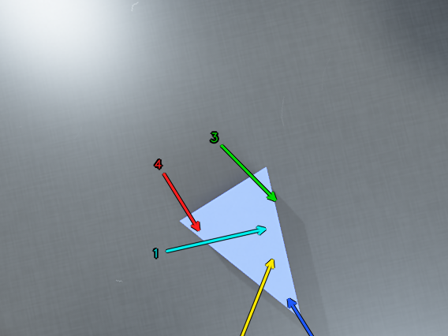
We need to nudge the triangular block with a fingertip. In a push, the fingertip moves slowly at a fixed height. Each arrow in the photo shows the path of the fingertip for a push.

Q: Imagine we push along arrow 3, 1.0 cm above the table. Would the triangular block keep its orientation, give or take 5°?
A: No
